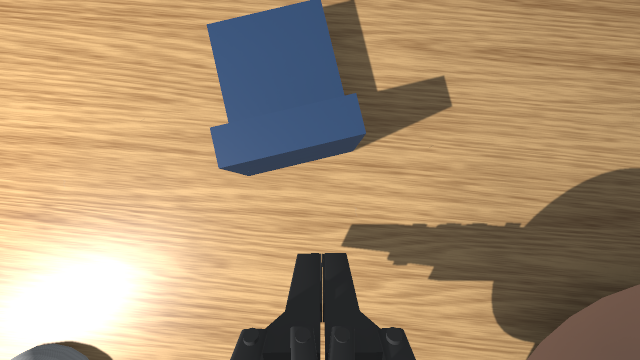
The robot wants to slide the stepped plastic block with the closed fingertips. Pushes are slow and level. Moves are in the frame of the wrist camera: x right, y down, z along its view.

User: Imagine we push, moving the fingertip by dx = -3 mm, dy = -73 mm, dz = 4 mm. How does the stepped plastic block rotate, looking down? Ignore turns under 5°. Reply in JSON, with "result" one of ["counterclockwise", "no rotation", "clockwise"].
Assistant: {"result": "counterclockwise"}
